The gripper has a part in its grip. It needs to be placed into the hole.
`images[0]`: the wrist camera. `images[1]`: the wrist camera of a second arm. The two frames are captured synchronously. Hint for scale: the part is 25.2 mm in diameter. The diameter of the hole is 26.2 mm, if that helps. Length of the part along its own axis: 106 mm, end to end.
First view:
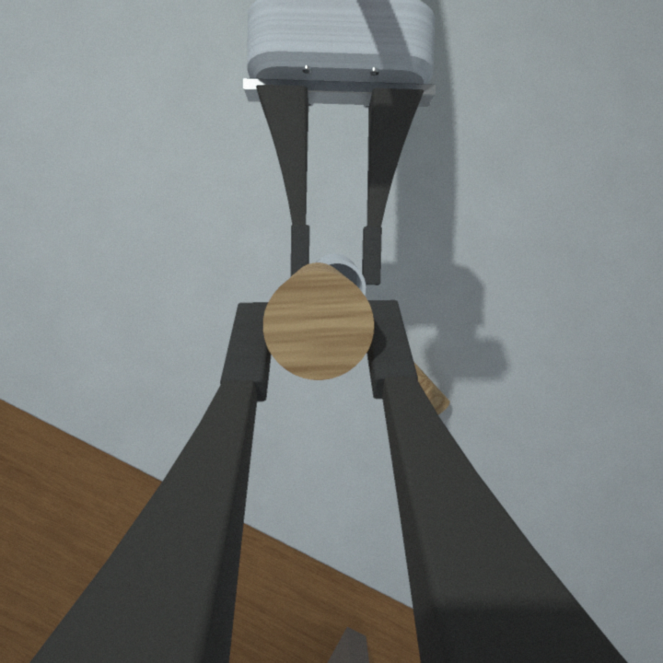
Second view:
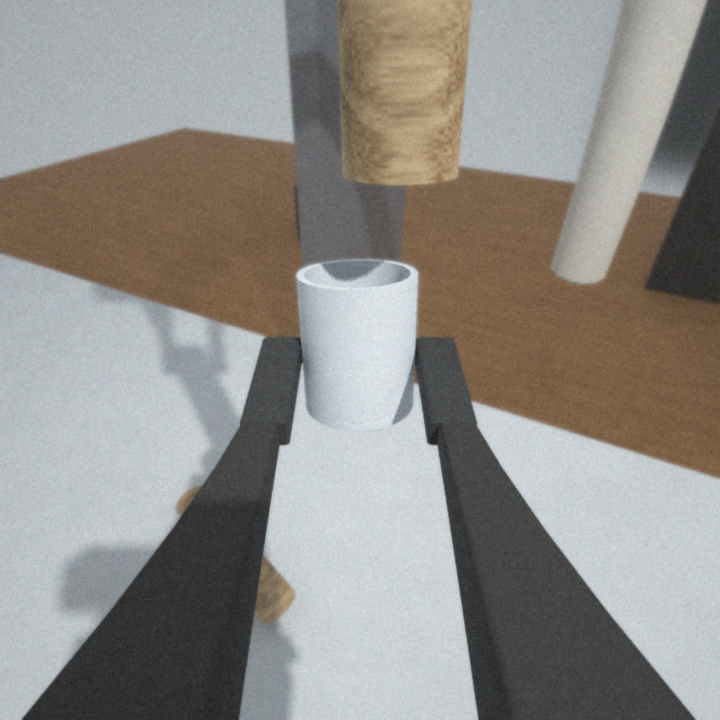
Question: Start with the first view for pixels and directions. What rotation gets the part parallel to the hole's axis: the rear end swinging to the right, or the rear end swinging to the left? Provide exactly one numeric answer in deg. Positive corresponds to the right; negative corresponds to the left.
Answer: 0
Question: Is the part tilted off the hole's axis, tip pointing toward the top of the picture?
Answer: No
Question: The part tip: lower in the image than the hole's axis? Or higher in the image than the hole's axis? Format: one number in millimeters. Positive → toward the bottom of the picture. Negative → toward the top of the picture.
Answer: -3.2
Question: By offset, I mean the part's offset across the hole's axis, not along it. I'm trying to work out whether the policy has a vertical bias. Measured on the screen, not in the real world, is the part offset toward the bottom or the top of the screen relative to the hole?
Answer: Top
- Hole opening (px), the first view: [336, 289]
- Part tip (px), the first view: [317, 290]
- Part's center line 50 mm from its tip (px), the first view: [318, 301]
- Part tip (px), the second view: [399, 174]
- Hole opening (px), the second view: [357, 272]
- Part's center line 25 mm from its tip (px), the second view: [403, 37]
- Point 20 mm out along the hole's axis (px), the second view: [355, 186]
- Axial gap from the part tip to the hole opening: 22.4 mm
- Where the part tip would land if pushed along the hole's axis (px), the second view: [398, 275]
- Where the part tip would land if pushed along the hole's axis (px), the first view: [317, 282]
